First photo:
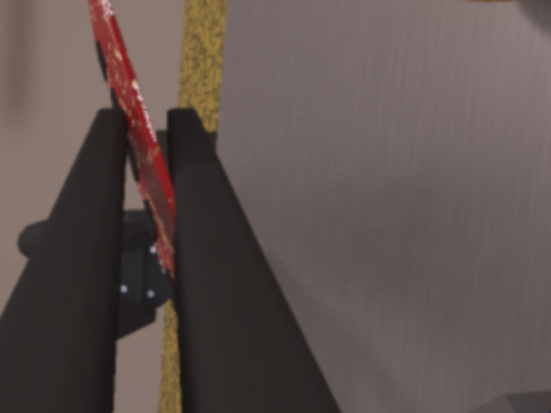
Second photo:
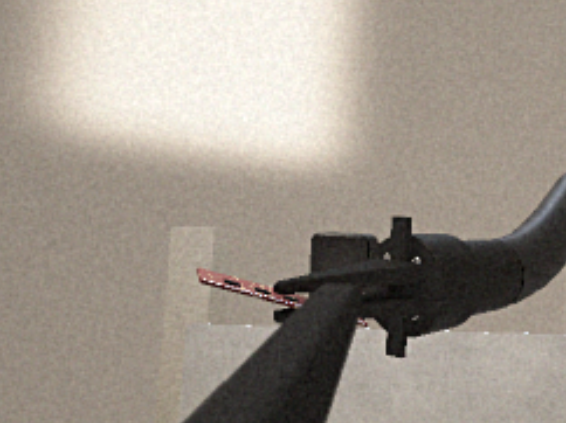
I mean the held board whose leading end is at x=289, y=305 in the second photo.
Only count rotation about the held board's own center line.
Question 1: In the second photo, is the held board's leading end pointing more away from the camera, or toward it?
Toward
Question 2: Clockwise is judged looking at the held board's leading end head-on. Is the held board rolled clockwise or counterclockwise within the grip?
Clockwise
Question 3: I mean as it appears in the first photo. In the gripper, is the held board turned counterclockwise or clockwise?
Counterclockwise
